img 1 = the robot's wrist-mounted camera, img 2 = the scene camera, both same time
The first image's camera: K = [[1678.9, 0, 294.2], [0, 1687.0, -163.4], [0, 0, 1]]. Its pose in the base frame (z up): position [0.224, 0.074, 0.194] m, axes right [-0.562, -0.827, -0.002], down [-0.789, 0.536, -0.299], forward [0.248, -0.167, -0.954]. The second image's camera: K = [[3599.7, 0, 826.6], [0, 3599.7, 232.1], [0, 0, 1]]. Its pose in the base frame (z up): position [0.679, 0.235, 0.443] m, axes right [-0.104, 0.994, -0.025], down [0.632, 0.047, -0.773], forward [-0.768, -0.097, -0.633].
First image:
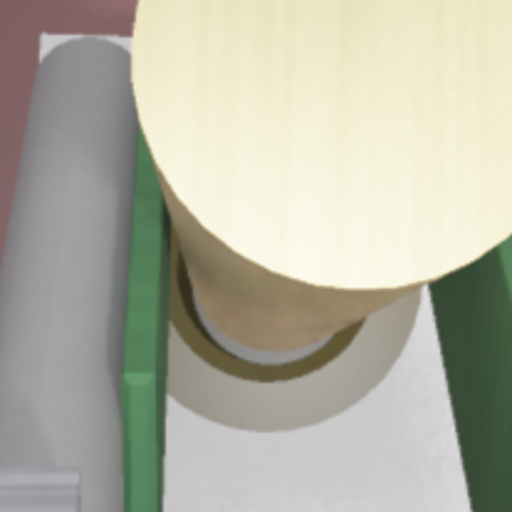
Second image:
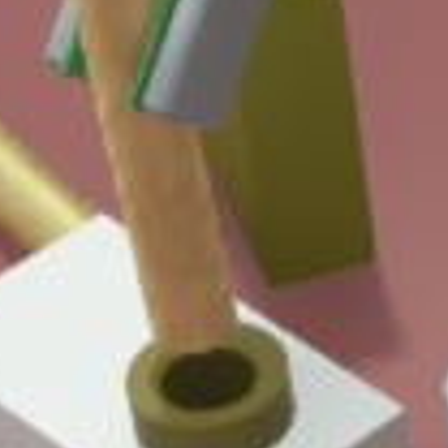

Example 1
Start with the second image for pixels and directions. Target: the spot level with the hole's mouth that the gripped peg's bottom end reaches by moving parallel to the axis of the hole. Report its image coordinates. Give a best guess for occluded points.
[203, 370]

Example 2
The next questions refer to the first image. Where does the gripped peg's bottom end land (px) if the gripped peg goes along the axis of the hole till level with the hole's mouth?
[278, 266]

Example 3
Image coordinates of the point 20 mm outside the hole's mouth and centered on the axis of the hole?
[264, 252]

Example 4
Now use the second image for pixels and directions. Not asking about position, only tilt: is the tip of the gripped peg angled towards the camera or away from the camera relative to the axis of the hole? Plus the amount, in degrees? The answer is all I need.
1 deg towards

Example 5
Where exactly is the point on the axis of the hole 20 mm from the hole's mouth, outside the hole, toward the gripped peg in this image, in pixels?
[190, 283]

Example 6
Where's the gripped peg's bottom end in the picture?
[194, 325]

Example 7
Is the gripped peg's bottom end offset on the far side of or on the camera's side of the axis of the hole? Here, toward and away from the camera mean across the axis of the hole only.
Far side

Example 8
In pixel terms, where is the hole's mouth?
[207, 372]

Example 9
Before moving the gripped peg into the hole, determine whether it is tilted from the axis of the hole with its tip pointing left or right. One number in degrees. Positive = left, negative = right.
-2

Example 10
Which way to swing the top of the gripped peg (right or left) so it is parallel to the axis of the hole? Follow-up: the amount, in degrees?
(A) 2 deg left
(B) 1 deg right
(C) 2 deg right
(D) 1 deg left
C

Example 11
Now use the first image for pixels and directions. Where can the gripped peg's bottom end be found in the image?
[277, 259]

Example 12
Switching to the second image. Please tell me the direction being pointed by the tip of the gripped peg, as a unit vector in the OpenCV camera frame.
[0.07, 0.78, 0.62]

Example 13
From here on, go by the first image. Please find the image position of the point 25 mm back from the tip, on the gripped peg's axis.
[288, 232]

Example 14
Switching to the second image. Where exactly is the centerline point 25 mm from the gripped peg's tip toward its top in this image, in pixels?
[168, 209]

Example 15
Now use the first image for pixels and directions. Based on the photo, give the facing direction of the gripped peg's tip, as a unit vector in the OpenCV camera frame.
[-0.04, 0.31, 0.95]

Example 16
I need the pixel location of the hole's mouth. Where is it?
[268, 267]

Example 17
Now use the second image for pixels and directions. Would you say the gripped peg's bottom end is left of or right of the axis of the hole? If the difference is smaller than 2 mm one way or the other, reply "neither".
neither
